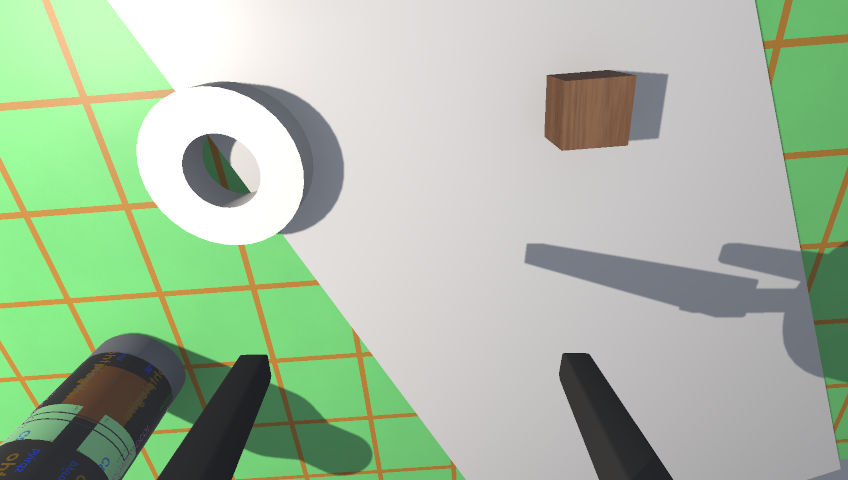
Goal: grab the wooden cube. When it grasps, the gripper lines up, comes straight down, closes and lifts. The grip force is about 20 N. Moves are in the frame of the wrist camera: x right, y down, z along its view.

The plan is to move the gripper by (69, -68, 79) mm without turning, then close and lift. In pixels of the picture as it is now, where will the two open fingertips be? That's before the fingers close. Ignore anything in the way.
(492, 158) and (661, 159)

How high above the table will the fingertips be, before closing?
10 mm

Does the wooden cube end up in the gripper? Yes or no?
No

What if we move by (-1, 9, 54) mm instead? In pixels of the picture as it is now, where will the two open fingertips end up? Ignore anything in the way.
(317, 348) and (514, 347)

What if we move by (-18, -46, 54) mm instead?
(272, 204) and (469, 204)

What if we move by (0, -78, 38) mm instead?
(308, 107) and (526, 108)

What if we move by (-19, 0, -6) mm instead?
(182, 372) and (490, 370)
